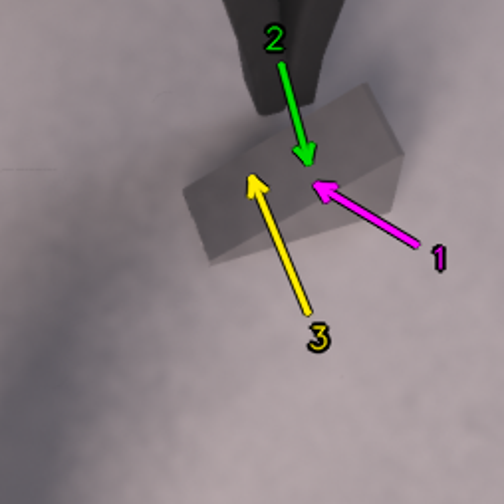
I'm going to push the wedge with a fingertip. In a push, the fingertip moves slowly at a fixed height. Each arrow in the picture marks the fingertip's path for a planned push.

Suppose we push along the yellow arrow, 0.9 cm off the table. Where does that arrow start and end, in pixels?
From (308, 312) to (252, 178)

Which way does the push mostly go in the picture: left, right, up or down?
up

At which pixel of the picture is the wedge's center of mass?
(312, 177)

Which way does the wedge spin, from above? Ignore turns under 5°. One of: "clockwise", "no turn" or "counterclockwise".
clockwise
